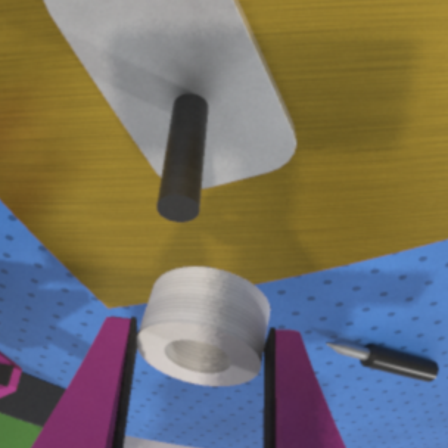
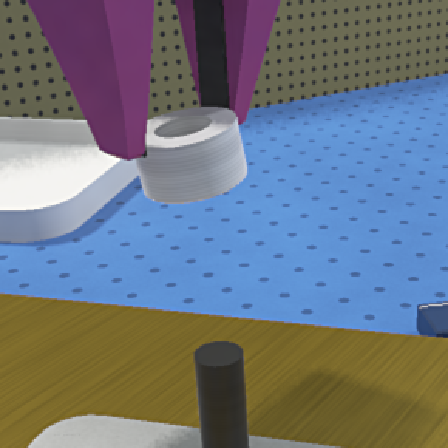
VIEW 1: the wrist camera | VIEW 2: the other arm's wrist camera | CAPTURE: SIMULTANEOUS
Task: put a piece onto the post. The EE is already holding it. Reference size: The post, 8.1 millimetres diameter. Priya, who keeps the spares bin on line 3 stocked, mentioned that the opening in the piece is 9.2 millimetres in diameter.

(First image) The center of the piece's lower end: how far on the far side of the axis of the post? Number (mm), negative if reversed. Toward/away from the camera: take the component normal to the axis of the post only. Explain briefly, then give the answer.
The first image: leading end at (211, 302), post at (178, 208)
The second image: leading end at (195, 181), post at (218, 353)
Let g be the gap along the axis, d the offset away from the first image's camera, and s the offset to the right in the first image
s ≈ 6.8 mm
In the first image it looks 13.0 mm out along the axis: 0.77 g + 0.64 d - 0.03 s = 13.0
In the second image it looks 28.2 mm out along the axis: 0.86 g - 0.38 d + 0.33 s = 28.2
Solving: g = 25.7 mm, d = -10.2 mm
Final answer: -10.2

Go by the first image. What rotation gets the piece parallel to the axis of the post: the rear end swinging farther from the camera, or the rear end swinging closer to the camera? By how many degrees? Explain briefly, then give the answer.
Leading end at (211, 302)
10 mm back along its center line: (196, 361)
If it were straight, that would be at (207, 364)
The difference has a component of 1.5 px closer to the camera
At about 2.96 px/mm, that's 1.5 / 2.96 = 0.5 mm
Its rear end leans asin(0.5 / 10) = 3° that way, so its leading end points farther from the camera
Final answer: 3° farther

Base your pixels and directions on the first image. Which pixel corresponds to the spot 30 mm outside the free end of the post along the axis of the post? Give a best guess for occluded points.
(160, 354)

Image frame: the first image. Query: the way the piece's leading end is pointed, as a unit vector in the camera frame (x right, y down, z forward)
[0.19, -0.56, 0.80]

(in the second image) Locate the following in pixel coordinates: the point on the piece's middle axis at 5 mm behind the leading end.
(189, 152)

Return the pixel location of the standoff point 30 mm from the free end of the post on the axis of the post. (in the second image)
(205, 179)

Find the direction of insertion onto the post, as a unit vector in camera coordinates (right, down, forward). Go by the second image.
[0.03, 0.90, 0.44]

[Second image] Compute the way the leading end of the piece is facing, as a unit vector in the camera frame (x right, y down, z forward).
[0.16, 0.85, 0.50]

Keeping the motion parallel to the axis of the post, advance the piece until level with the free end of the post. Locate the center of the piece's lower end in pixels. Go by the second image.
(206, 319)

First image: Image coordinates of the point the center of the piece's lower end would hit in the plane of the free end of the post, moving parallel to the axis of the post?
(219, 175)

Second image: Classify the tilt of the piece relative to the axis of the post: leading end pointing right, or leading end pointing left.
right

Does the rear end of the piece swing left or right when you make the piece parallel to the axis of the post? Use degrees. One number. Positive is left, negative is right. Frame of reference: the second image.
-8
